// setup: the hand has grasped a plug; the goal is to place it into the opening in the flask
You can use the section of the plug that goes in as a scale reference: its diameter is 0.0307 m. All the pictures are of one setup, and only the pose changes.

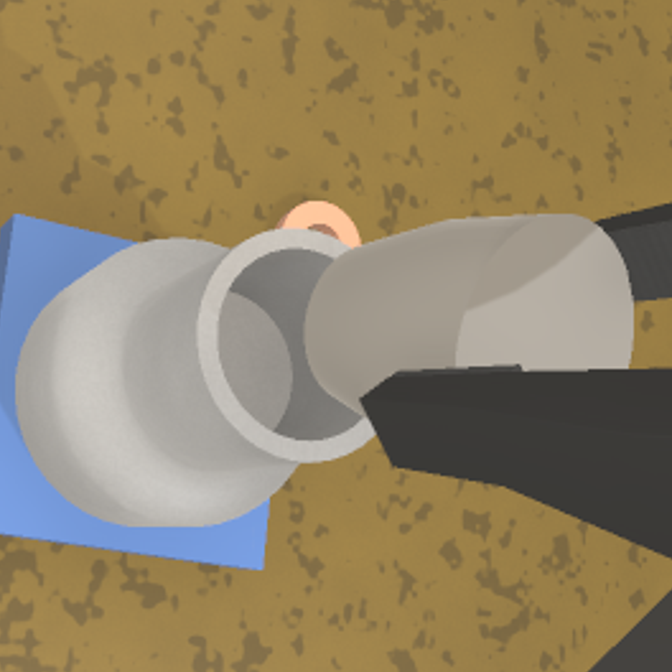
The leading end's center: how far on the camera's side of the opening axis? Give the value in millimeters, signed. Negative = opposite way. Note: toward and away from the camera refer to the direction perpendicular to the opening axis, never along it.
-0.1
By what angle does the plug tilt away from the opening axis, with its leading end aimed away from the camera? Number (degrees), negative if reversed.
-6
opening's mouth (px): (305, 343)
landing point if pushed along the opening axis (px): (305, 343)

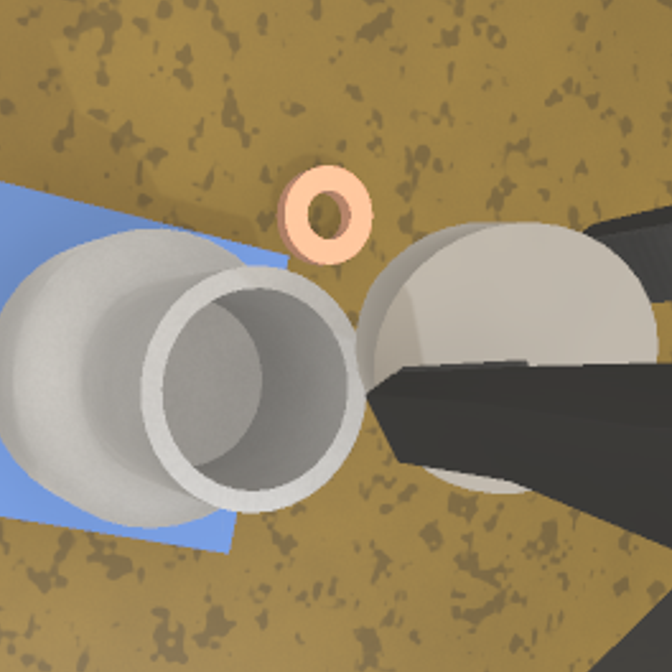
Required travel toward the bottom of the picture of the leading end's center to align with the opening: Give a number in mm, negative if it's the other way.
11.0
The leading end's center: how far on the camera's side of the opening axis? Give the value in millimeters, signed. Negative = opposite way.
-22.6
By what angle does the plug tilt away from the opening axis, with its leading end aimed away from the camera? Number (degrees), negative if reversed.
19
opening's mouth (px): (257, 390)
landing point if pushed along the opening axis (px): (390, 323)
